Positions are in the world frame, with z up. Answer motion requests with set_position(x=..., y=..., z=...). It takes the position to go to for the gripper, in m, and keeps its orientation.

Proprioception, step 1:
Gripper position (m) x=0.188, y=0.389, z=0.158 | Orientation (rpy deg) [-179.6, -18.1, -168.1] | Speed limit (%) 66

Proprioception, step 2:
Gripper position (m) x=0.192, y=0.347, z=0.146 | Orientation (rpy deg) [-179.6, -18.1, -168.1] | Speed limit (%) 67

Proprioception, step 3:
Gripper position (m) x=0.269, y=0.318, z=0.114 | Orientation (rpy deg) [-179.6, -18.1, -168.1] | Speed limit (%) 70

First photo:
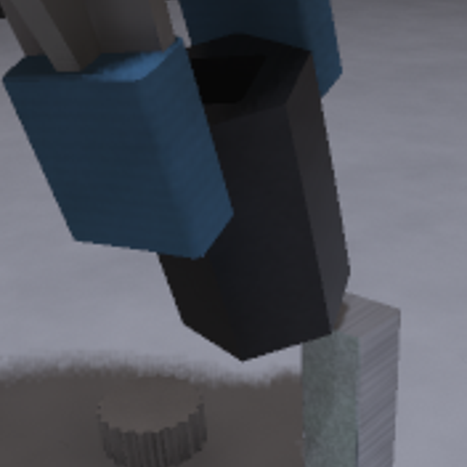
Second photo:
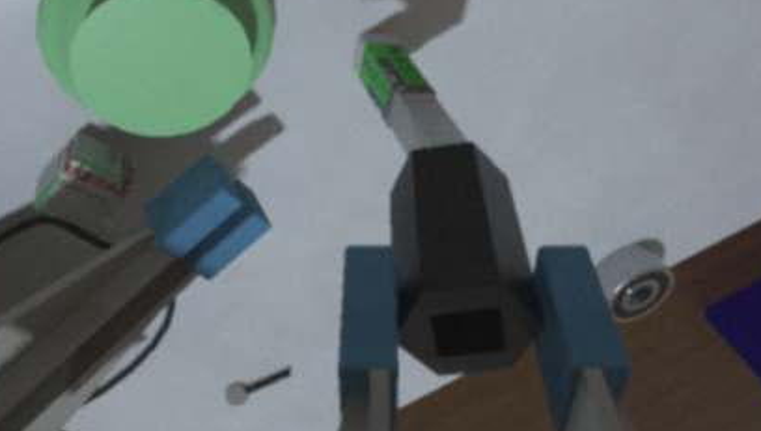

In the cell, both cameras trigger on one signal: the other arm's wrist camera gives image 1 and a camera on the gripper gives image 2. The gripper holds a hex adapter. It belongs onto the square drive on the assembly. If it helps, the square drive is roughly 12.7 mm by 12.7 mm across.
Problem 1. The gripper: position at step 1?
x=0.188, y=0.389, z=0.158
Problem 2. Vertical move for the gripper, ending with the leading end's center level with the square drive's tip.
set_position(x=0.269, y=0.318, z=0.110)
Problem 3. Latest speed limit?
70%
